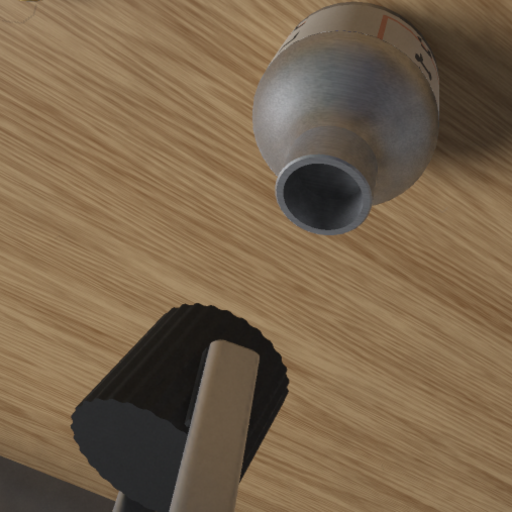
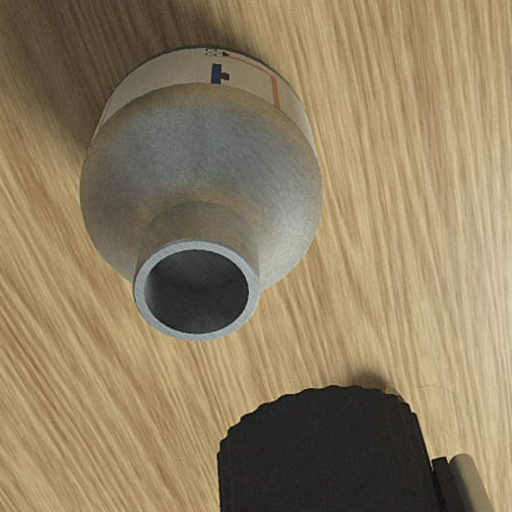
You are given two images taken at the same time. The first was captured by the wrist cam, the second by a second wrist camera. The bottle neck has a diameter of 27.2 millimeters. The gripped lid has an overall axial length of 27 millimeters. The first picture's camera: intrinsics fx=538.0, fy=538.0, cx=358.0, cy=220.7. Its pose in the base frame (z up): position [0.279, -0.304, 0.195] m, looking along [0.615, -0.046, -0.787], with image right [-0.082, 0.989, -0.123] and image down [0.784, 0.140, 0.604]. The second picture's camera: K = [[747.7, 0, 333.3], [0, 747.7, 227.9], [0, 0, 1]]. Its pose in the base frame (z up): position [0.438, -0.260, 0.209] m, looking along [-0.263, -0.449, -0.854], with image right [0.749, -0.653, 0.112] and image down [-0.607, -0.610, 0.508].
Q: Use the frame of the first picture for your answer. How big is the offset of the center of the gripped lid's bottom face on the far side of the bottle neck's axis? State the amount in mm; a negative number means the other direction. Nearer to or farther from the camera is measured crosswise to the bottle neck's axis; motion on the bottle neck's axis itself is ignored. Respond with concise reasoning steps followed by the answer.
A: The first picture: leading end at (221, 362), bottle neck at (322, 198)
The second picture: leading end at (319, 446), bottle neck at (196, 293)
Let g be the gap along the axis, d the offset away from the first picture's camera, and s the offset to the right in the first picture
s ≈ -10.0 mm
In the first picture it looks 42.5 mm out along the axis: 0.6 g + 0.8 d + 0.05 s = 42.5
In the second picture it looks 24.0 mm out along the axis: 0.58 g - 0.47 d - 0.66 s = 24.0
Solving: g = 45.8 mm, d = 19.4 mm
Final answer: 19.4
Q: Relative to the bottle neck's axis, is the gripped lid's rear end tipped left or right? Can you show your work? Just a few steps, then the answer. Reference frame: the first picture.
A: Leading end at (221, 362)
20 mm back along its center line: (169, 433)
If it were straight, that would be at (188, 443)
The difference has a component of 21.7 px left
At about 5.12 px/mm, that's 21.7 / 5.12 = 4.2 mm
Its rear end leans asin(4.2 / 20) = 12° that way, so its leading end points right
Final answer: left
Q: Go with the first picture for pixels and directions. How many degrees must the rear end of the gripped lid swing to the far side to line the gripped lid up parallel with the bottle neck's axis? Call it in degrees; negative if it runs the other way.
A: 2
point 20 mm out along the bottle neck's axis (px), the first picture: (308, 244)
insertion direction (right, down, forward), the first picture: [0.12, -0.60, 0.79]
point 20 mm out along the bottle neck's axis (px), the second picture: (192, 354)
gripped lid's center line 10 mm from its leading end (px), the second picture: (329, 503)
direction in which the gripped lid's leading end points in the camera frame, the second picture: [-0.17, -0.67, 0.72]
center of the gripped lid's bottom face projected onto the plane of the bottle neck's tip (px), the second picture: (299, 287)
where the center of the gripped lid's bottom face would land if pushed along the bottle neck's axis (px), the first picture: (271, 236)
